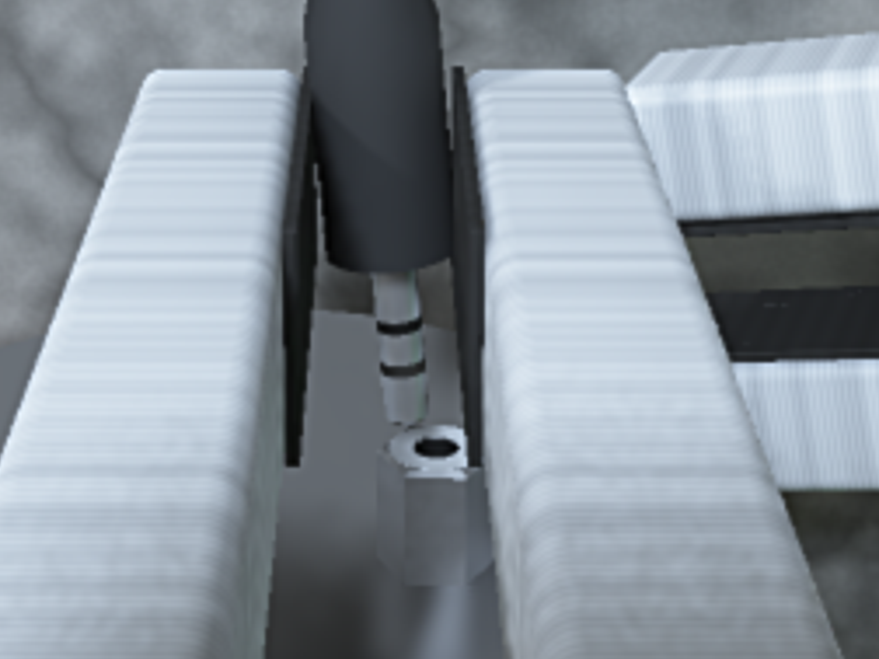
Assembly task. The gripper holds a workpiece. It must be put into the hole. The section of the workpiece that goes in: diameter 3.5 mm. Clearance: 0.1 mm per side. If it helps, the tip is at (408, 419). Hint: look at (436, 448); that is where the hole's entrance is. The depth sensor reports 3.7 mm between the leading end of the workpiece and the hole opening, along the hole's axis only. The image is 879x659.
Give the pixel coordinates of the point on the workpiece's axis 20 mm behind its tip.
(385, 176)
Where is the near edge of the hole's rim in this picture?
(436, 459)
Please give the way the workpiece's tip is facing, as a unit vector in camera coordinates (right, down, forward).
[0.09, 0.98, 0.19]
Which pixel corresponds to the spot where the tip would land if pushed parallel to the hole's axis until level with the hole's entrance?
(408, 462)
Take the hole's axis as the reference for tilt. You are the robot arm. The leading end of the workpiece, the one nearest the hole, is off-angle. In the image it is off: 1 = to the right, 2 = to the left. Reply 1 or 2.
1
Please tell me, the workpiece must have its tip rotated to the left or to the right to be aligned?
To the left.
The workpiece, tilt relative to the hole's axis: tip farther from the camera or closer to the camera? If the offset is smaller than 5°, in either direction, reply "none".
none
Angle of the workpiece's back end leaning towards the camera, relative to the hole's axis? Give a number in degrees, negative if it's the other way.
-3
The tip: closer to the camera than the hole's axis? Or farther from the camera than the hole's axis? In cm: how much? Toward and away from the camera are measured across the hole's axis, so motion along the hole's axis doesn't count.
0.24 cm closer
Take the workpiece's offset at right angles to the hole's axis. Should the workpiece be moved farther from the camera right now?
Yes
